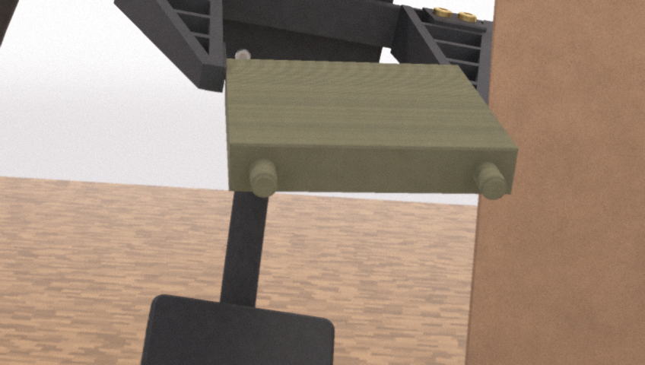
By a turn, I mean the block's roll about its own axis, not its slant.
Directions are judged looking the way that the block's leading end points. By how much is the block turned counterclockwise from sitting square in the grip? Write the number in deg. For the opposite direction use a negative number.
-8

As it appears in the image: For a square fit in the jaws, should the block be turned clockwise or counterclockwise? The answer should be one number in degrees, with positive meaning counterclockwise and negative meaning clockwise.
-8

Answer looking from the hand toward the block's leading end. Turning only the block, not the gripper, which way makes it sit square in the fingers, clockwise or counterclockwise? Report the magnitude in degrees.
Counterclockwise, 8°

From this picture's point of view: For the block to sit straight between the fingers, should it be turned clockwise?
Yes
